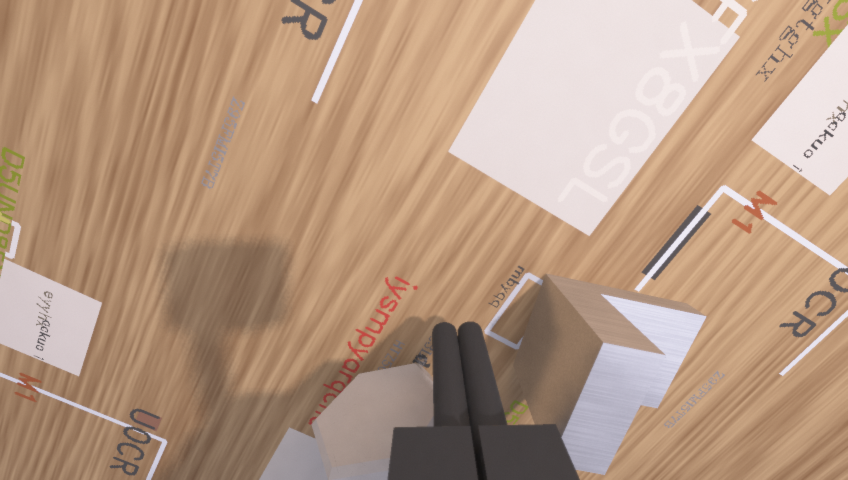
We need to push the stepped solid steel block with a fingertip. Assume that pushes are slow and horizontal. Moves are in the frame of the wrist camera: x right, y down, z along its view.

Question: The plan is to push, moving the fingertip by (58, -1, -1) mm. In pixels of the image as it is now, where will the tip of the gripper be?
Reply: (583, 337)

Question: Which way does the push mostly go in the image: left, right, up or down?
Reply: right

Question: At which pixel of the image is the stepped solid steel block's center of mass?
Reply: (591, 355)

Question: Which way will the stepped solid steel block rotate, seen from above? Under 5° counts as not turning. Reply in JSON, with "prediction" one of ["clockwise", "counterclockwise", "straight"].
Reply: {"prediction": "clockwise"}

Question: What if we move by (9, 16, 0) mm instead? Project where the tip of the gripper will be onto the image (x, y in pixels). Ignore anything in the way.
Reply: (477, 373)

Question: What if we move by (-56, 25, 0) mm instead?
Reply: (333, 391)
